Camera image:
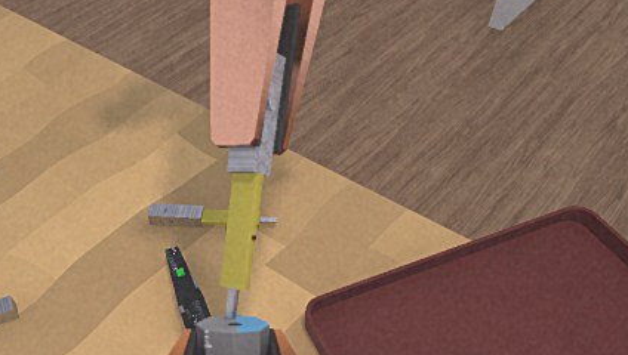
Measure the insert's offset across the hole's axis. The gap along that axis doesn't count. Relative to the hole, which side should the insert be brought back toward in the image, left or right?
Right
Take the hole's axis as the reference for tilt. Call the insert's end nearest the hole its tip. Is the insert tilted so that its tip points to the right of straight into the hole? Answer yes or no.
no
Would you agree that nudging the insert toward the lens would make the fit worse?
No
